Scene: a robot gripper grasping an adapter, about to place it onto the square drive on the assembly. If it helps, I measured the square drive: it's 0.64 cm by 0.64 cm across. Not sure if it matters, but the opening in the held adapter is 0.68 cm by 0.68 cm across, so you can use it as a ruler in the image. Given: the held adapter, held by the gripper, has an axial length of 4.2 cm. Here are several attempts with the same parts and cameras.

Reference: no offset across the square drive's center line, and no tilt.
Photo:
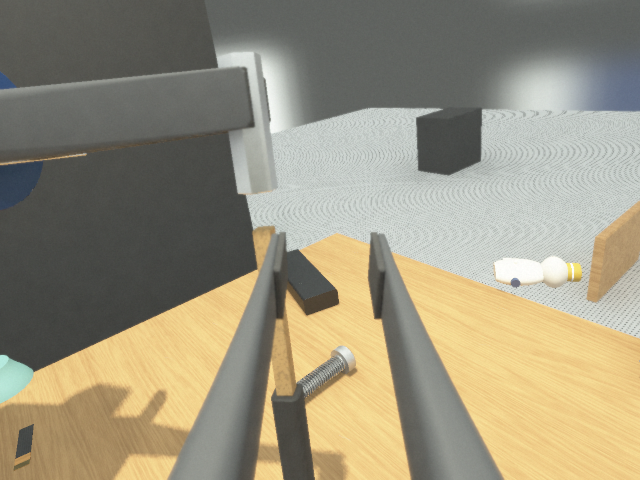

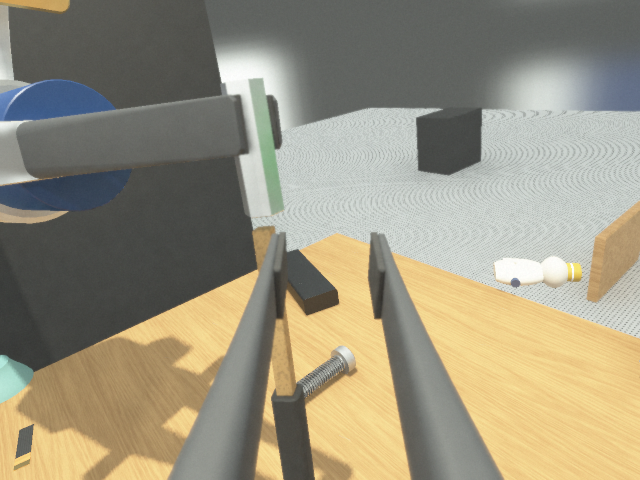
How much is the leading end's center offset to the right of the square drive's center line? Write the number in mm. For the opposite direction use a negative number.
1.1
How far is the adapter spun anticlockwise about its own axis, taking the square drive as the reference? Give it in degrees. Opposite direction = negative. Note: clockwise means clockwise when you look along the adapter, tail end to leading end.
-24.3
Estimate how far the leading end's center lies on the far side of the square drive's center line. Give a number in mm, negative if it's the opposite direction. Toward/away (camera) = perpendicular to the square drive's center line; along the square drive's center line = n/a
-0.4
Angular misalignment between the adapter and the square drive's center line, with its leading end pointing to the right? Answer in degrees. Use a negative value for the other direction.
1.9
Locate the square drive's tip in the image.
(263, 228)
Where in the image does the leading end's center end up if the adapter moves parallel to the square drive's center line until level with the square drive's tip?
(266, 227)

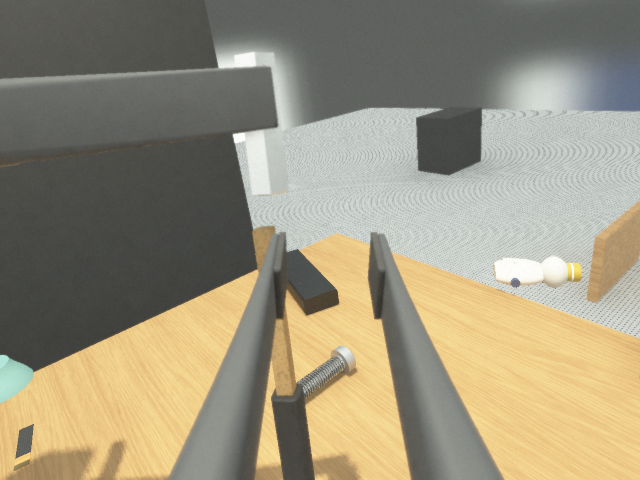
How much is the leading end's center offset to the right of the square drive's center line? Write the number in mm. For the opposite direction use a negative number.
3.9
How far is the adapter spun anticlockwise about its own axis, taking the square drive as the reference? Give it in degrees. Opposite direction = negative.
18.2
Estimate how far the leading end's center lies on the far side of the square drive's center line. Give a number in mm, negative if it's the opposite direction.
-1.4
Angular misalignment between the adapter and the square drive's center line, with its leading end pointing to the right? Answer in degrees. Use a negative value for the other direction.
-1.0
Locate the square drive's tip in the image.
(263, 228)
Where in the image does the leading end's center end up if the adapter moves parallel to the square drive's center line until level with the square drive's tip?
(275, 227)

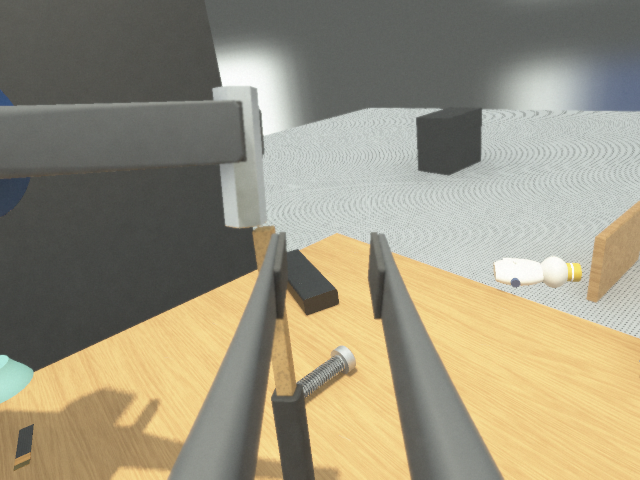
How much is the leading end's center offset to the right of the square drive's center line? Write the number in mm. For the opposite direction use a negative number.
-5.3
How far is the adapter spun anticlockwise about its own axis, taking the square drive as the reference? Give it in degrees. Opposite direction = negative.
0.0
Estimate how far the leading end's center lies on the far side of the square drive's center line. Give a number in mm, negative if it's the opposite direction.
-4.9
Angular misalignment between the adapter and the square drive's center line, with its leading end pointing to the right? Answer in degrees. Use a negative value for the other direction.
-3.8
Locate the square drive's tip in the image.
(263, 228)
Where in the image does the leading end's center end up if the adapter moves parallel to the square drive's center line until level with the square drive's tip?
(248, 233)

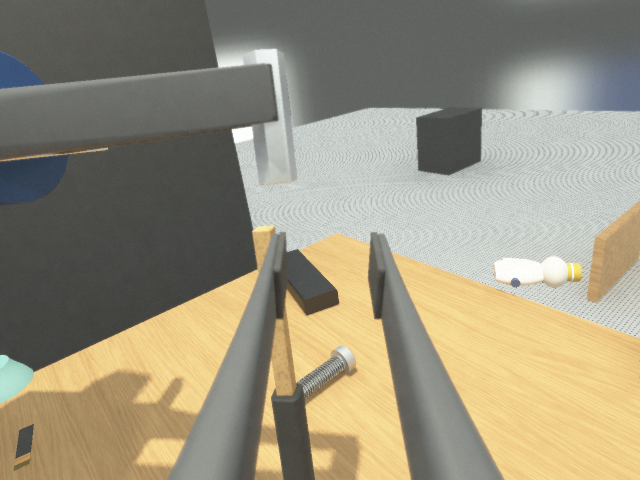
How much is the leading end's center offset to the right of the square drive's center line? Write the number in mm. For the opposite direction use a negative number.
7.2
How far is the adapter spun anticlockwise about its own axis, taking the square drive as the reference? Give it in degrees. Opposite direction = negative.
-4.6
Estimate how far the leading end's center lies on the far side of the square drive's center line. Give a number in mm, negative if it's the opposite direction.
5.7
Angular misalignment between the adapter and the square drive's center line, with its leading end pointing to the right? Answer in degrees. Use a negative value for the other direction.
-0.7
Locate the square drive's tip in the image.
(263, 228)
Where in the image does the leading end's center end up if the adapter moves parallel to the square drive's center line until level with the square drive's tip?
(283, 221)

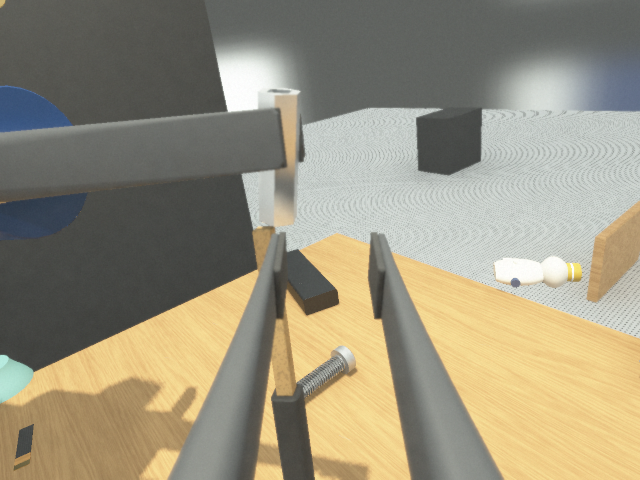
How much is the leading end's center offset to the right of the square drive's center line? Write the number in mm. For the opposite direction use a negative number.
5.4
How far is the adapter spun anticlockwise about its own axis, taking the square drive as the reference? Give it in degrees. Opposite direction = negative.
3.3
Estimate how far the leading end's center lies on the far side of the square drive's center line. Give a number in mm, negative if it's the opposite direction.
1.7
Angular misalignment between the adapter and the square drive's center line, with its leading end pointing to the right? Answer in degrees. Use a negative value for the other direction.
-7.0
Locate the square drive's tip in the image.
(263, 228)
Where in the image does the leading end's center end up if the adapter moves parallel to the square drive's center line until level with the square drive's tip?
(279, 224)

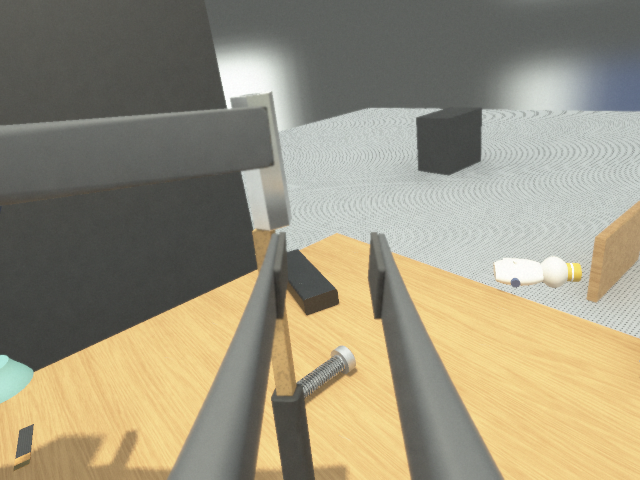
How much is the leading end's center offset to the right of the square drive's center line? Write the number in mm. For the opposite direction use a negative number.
3.6
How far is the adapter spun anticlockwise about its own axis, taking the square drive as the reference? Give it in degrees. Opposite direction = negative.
5.6
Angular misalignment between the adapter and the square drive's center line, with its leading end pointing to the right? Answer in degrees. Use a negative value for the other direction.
2.1
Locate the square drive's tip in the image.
(263, 228)
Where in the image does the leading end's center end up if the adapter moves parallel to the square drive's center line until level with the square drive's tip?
(274, 226)

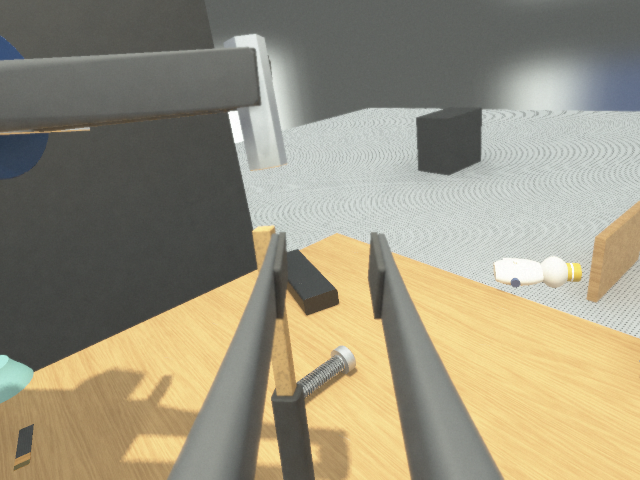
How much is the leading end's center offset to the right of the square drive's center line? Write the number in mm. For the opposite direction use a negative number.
4.7
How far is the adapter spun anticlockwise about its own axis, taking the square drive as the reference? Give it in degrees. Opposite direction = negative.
-6.1
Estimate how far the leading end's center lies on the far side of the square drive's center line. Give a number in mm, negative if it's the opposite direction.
9.1
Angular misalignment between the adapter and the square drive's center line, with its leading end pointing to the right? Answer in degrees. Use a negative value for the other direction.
3.4
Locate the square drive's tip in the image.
(263, 228)
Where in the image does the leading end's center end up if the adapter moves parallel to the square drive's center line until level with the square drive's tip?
(276, 220)
